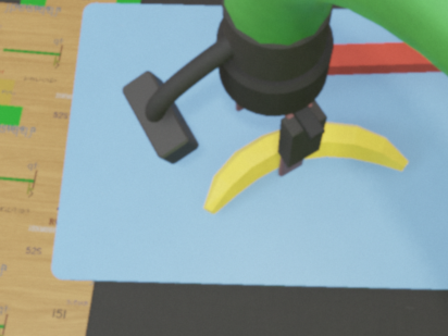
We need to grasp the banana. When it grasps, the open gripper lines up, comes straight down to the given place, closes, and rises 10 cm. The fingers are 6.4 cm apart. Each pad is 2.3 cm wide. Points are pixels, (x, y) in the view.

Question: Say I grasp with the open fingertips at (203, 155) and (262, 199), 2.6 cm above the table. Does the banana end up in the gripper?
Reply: No
